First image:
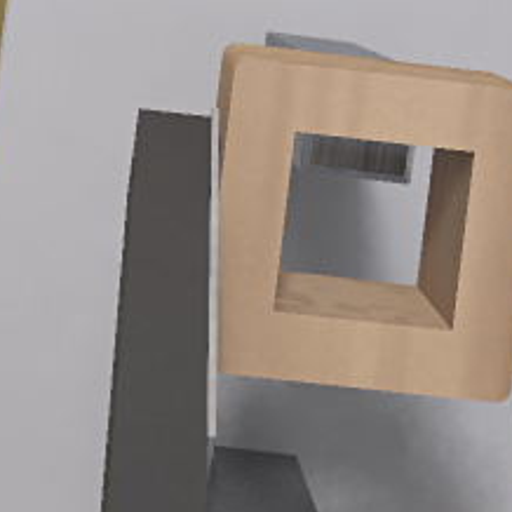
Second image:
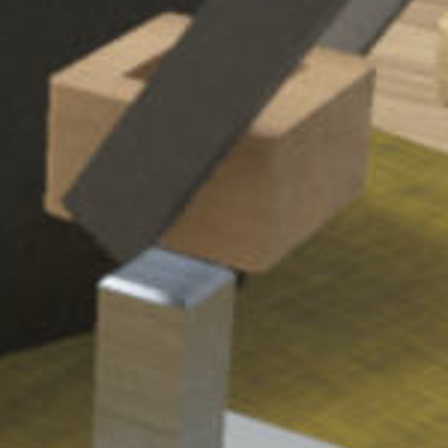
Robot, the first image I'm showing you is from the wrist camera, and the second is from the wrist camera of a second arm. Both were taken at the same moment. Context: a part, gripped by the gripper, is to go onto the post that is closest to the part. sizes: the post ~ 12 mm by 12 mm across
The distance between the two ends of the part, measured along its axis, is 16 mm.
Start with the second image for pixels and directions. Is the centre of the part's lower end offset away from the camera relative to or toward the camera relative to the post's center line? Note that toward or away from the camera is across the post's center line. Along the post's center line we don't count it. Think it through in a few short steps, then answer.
The second image: leading end at (206, 200), post at (168, 272)
The first image: leading end at (346, 197), post at (363, 123)
Let g be the gap along the axis, d the offset away from the second image's camera, and s the offset to the right in the second image
s ≈ 4.1 mm
In the second image it looks 8.5 mm out along the axis: 0.9 g + 0.43 d = 8.5
In the first image it looks 6.9 mm across the axis (down is positive): -0.82 d + 0.57 s = 6.9
Solving: g = 12.1 mm, d = -5.6 mm
Answer: toward
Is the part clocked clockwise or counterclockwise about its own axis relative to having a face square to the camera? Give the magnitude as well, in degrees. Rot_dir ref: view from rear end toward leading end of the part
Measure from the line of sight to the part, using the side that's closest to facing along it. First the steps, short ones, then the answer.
Across its leading end, its midline runs from (103, 171) to (316, 231)
Square to the camera, that would run from (87, 192) to (328, 209)
So it's rolled about 26° clockwise
Answer: 26° clockwise
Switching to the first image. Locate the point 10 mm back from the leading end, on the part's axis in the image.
(362, 217)
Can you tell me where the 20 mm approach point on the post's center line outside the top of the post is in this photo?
(401, 149)
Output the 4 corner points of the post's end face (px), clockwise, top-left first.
(322, 68), (417, 81), (404, 177), (309, 164)
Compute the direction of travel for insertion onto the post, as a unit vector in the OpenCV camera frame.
[-0.05, -0.01, 1.00]
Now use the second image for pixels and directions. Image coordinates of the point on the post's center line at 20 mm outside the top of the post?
(176, 118)
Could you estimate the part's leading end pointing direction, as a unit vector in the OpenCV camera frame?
[-0.02, 0.91, 0.41]
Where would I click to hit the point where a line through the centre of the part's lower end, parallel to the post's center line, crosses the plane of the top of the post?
(201, 295)
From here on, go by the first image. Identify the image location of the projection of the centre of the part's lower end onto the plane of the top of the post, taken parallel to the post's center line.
(327, 177)
